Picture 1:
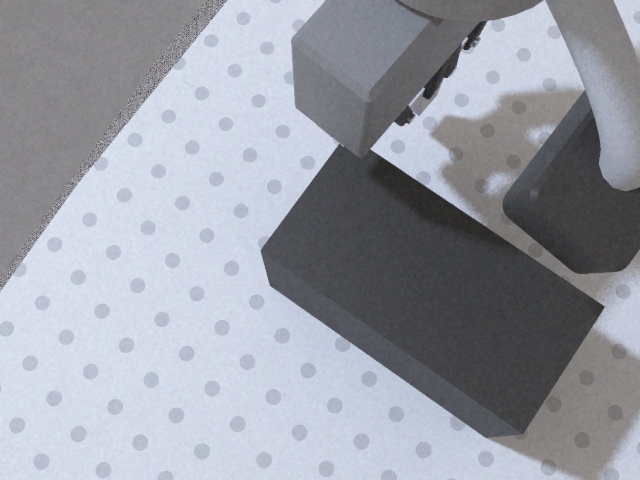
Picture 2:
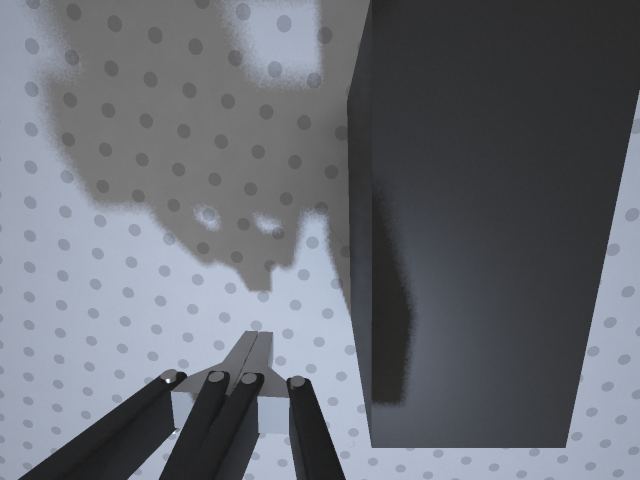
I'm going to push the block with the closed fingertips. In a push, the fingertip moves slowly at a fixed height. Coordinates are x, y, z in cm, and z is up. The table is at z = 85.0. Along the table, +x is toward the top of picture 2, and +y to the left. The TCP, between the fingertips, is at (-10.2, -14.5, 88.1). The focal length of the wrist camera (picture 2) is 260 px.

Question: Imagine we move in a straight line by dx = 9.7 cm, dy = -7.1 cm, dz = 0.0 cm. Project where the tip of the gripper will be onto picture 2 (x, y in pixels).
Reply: (451, 99)

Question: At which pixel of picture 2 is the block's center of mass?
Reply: (429, 232)

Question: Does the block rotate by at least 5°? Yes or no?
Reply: Yes

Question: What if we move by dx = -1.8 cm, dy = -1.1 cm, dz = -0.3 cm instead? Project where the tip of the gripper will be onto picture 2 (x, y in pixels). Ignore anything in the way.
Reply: (286, 376)

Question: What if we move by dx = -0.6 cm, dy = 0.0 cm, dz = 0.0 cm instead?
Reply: (260, 356)
